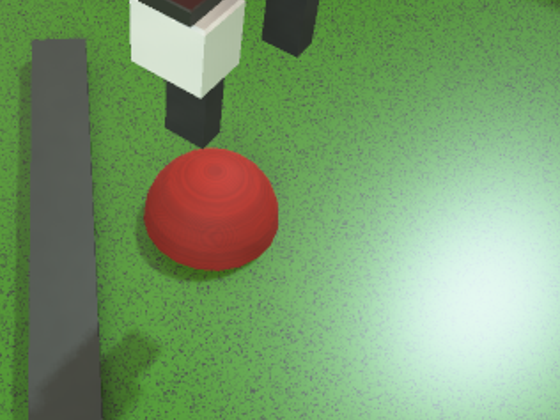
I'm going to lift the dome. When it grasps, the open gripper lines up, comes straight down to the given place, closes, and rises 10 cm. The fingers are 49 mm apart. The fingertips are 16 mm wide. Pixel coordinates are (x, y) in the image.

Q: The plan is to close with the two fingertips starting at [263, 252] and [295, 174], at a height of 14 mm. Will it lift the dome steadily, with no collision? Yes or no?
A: No
